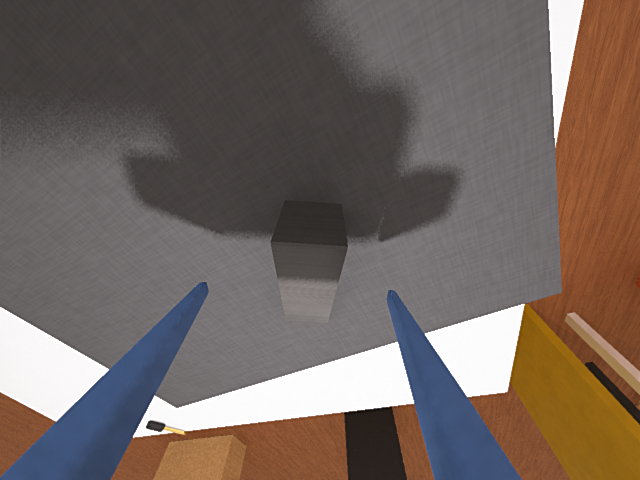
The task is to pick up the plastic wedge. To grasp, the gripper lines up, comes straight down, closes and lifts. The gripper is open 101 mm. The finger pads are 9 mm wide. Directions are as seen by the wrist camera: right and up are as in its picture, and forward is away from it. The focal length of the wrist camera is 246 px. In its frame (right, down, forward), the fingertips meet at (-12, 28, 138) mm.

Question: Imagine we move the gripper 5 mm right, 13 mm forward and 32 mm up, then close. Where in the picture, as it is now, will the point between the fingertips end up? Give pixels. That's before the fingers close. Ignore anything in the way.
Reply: (308, 234)

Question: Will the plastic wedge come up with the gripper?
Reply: Yes

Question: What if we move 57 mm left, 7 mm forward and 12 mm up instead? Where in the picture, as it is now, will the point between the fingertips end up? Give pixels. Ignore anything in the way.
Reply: (202, 267)

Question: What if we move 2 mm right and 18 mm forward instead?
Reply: (304, 284)
